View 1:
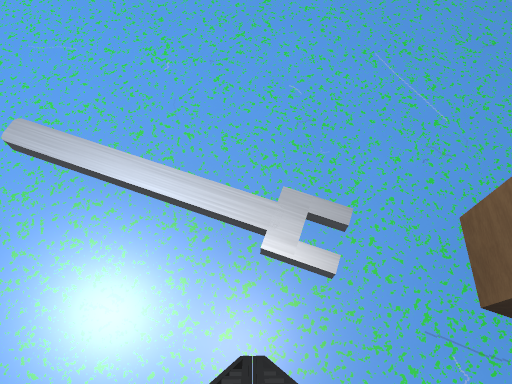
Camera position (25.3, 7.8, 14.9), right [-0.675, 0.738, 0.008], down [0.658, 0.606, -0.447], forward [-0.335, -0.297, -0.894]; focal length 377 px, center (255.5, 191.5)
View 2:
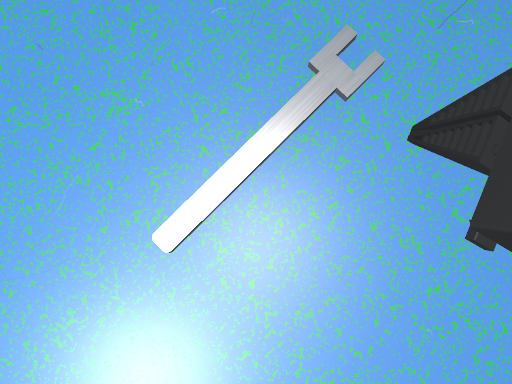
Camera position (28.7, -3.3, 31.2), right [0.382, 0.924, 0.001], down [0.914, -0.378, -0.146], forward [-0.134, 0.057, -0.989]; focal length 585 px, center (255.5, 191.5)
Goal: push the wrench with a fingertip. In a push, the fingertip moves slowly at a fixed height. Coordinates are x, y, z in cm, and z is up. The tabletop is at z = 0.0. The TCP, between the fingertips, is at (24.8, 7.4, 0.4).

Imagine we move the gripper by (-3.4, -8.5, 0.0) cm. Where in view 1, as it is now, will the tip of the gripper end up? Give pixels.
(164, 160)

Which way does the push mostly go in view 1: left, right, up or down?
up

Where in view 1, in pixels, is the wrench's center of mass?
(181, 189)

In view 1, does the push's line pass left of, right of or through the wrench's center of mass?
Through it

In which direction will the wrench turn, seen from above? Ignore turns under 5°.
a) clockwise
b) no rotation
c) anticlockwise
b
